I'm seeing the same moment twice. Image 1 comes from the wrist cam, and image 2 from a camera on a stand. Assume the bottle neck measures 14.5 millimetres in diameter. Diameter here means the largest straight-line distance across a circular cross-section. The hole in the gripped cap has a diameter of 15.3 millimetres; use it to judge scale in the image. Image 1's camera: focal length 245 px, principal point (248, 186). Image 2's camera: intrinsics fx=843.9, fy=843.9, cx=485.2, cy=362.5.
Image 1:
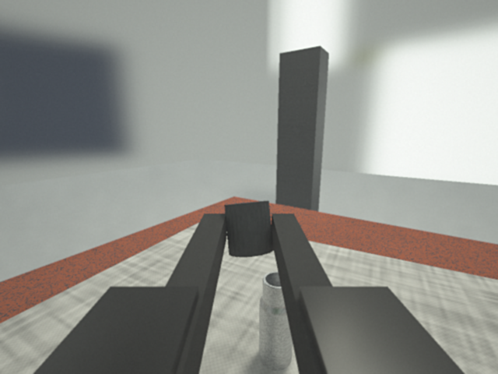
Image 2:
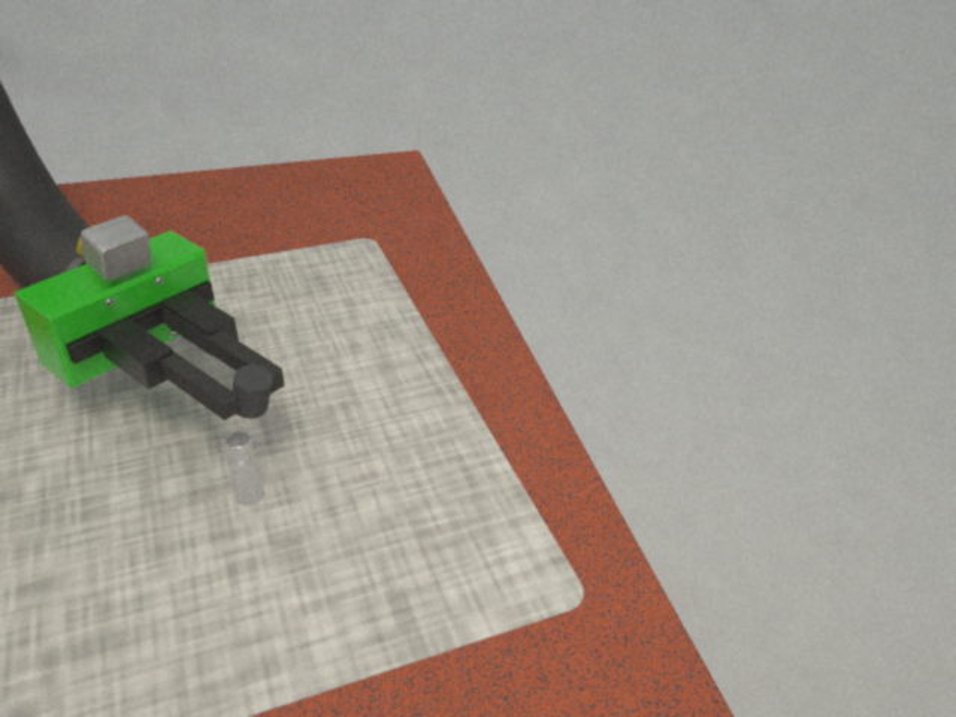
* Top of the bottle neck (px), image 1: (277, 279)
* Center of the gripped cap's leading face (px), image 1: (251, 251)
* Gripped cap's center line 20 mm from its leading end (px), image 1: (247, 208)
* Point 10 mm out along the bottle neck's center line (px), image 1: (277, 260)
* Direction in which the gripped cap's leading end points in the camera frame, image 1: [0.10, 0.99, -0.05]
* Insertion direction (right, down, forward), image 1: [0.00, 0.97, 0.23]
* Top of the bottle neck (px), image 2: (237, 439)
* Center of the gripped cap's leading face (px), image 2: (249, 405)
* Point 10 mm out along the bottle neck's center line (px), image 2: (235, 426)
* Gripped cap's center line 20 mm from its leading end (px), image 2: (253, 381)
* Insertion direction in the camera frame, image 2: [-0.02, 0.80, 0.60]
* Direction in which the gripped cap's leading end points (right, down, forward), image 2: [-0.29, 0.70, 0.65]
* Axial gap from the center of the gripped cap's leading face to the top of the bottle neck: 1.61 cm
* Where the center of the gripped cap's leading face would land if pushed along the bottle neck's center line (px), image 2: (253, 426)
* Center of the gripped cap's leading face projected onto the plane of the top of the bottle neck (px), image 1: (251, 282)
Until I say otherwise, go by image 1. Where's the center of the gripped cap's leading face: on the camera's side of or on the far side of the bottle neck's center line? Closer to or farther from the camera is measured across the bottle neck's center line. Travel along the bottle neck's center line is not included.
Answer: Camera's side
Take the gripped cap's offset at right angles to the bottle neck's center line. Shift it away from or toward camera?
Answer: Away
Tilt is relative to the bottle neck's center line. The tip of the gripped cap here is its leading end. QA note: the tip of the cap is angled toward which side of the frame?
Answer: Right
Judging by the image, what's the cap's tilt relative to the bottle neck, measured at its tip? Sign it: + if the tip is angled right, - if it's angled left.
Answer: 7°
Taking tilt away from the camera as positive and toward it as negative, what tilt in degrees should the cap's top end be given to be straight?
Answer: -15°
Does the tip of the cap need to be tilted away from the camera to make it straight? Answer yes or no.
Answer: yes
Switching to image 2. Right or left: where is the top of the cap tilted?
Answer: right
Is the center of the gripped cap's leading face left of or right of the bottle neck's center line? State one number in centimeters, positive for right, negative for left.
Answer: 1.00
